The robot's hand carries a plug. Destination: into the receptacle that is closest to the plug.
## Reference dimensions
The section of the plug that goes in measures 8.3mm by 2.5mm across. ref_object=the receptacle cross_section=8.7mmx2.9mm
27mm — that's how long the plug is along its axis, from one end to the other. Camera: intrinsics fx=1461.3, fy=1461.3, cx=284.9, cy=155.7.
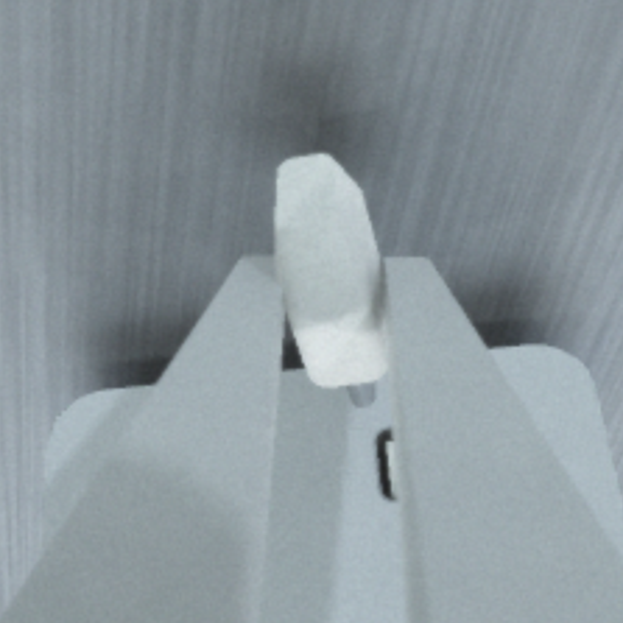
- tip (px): (363, 377)
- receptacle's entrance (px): (392, 464)
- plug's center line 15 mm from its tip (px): (333, 279)
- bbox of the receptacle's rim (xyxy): [376, 429, 408, 500]
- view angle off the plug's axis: 40.0 degrees
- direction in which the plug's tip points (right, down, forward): [0.23, 0.72, 0.65]
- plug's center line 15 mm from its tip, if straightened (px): (351, 285)
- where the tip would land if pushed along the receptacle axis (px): (370, 430)
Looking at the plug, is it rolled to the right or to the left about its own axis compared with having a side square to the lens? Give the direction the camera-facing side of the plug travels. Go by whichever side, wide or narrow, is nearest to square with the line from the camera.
left
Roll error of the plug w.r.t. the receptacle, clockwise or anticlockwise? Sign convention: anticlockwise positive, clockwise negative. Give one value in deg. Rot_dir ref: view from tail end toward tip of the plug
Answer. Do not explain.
-3.8
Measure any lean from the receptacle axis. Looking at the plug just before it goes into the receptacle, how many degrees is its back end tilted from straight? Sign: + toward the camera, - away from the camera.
-4.3°
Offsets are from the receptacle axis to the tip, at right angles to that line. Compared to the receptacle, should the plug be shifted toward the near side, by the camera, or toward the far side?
Toward the near side, 4.4 mm.
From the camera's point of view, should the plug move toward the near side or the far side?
Toward the near side.
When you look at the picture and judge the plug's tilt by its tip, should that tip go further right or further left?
The tip should go further left.
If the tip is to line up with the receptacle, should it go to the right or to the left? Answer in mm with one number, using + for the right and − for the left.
1.9
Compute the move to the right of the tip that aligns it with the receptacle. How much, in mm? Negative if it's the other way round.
1.9
